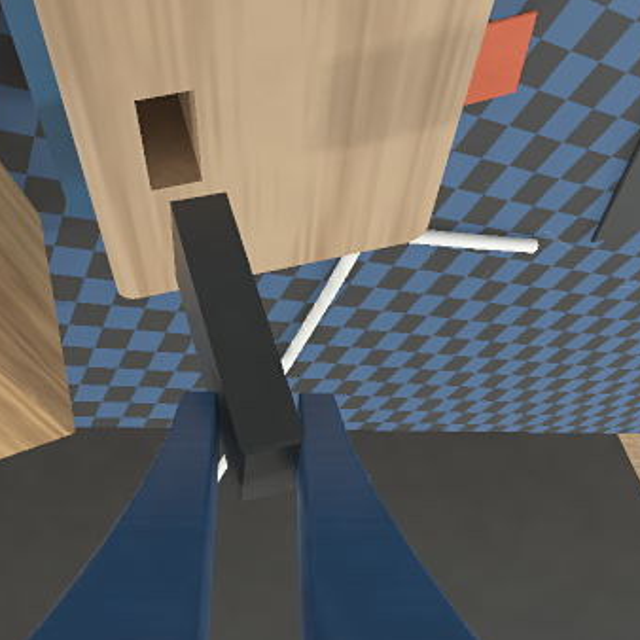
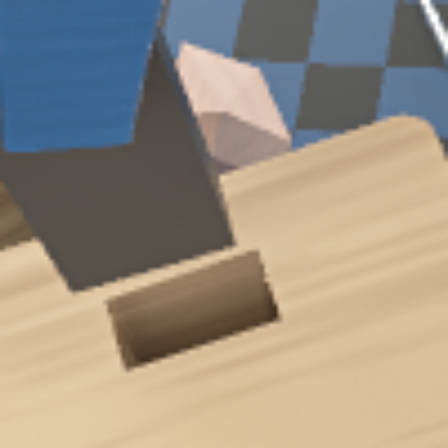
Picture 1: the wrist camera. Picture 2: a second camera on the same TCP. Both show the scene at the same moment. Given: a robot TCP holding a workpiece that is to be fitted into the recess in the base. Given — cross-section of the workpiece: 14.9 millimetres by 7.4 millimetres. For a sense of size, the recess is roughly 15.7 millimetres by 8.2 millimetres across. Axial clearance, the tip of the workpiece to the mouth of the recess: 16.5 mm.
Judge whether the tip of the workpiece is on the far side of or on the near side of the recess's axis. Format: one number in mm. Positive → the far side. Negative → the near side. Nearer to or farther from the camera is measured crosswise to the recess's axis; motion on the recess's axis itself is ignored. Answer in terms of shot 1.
1.2
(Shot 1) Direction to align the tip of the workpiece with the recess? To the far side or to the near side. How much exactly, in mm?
near side, 1.2 mm
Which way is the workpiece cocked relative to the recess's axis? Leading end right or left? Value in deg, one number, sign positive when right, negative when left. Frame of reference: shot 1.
-1
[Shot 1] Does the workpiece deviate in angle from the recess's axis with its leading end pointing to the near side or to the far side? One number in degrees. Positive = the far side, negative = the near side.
-1
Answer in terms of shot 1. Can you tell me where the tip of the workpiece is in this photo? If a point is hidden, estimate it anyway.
[198, 235]
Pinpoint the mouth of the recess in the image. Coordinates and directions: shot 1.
[171, 143]
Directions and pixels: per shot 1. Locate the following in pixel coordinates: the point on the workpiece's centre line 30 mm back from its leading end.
[254, 423]
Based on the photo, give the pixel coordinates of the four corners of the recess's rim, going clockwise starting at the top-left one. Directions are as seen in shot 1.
[134, 100], [193, 89], [202, 180], [151, 190]
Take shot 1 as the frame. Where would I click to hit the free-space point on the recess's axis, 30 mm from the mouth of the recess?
[215, 309]
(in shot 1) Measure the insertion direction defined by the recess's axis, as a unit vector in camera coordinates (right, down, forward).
[-0.23, -0.90, 0.38]
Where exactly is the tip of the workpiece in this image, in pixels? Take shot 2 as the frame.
[146, 236]
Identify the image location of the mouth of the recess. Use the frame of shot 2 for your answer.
[191, 309]
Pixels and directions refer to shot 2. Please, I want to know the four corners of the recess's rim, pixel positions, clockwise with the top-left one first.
[104, 299], [257, 248], [281, 319], [124, 371]
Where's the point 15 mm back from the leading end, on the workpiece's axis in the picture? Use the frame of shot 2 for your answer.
[104, 153]
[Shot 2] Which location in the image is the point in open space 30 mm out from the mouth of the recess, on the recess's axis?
[123, 148]
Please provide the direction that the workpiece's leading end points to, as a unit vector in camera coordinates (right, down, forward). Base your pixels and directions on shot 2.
[0.28, 0.39, 0.87]
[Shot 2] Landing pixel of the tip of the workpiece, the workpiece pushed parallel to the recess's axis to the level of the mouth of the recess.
[181, 317]
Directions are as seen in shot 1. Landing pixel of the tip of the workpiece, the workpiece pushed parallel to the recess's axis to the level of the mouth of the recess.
[175, 149]
